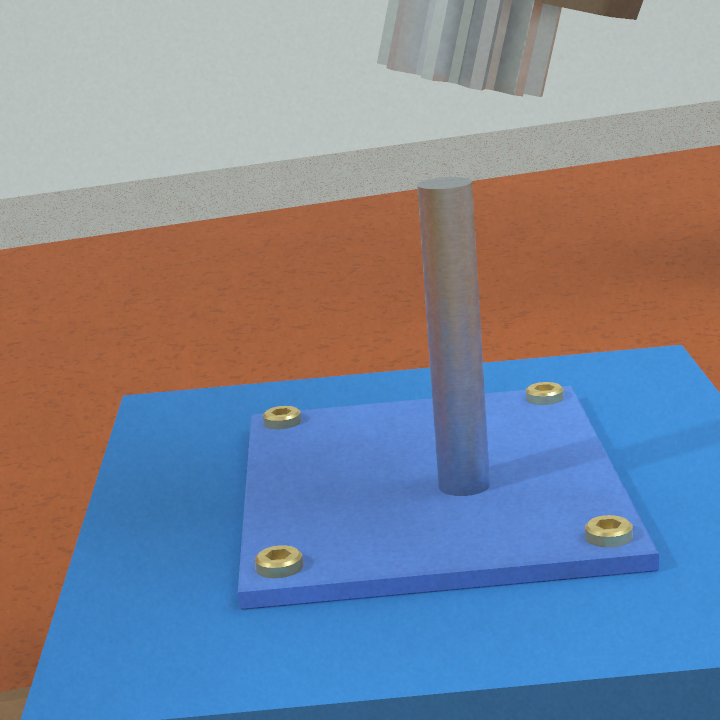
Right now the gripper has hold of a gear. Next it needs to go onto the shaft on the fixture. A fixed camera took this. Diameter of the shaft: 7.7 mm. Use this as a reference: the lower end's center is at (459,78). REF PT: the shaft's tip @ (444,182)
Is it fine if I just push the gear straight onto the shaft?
Not yet. Tilt the gear's rear end 15° to the left and 3° nearer to the camera, pivoting on its lower end. Shift the gear 3.0 mm to the left and 1.3 mm further from the camera. Then slide it straight on.

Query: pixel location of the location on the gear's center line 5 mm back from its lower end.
(467,41)

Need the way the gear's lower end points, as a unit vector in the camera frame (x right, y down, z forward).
[-0.19, 0.95, 0.27]

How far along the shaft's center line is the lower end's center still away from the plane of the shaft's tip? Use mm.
14.4 mm

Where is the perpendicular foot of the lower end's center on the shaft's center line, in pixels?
(437,79)

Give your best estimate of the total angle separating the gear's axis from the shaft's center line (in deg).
16°
